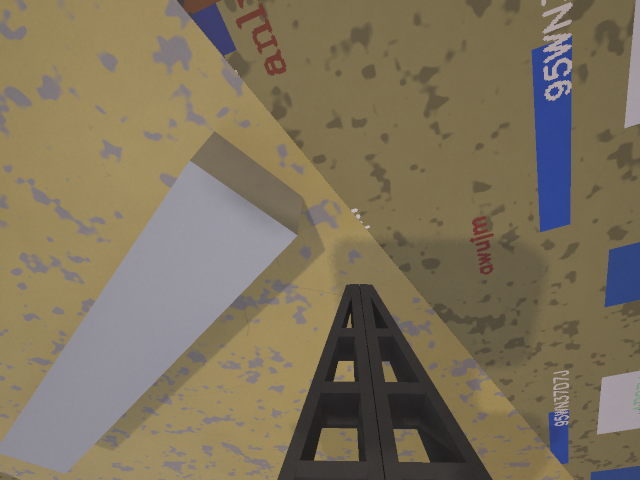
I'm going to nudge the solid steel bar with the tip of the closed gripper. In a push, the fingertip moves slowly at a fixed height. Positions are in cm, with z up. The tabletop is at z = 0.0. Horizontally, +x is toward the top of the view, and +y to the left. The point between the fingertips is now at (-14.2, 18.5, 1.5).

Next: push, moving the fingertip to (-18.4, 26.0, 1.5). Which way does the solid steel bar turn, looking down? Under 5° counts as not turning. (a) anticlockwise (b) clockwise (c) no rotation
c
